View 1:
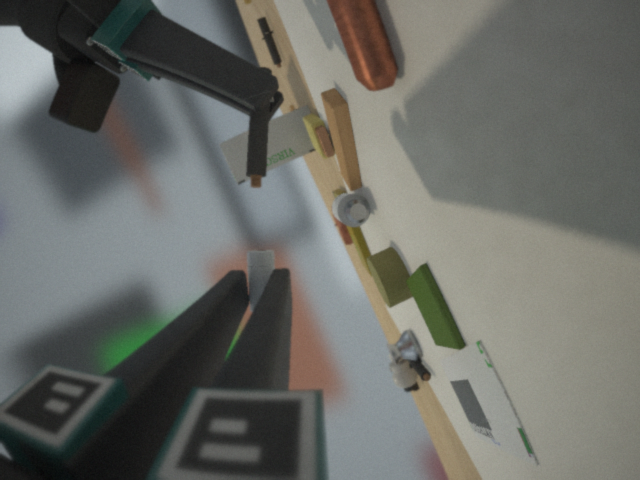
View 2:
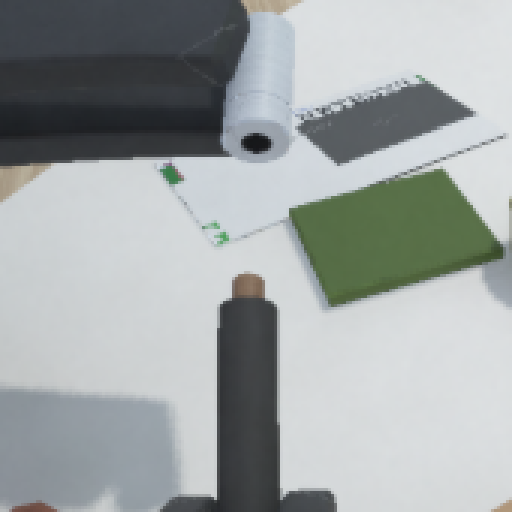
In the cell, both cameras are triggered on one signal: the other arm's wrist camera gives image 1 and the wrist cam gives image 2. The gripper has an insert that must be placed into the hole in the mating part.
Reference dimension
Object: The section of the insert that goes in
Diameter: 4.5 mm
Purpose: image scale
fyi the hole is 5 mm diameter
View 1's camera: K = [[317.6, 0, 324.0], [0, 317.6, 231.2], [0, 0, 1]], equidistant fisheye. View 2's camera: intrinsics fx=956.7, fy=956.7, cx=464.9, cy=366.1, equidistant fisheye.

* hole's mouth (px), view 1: (260, 250)
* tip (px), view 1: (255, 187)
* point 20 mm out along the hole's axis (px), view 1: (259, 200)
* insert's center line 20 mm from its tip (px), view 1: (257, 139)
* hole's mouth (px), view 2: (256, 143)
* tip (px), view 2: (248, 280)
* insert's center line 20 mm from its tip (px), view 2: (247, 415)
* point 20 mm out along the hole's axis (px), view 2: (251, 252)
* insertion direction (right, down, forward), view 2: [-0.08, -0.90, 0.43]
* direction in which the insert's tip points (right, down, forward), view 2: [-0.09, -0.92, 0.39]
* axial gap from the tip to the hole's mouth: 25.5 mm
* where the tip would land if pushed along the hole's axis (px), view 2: (255, 137)
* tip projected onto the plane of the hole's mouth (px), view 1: (257, 250)
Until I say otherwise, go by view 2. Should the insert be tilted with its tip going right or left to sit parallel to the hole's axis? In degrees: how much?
1 degree right
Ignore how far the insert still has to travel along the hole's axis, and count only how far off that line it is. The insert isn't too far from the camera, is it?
No, it isn't.
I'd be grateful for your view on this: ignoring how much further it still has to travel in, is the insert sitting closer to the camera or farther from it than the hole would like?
closer
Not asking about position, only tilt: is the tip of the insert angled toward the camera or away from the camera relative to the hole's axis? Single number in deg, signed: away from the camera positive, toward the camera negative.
-2
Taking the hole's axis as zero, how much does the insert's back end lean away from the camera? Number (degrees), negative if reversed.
2
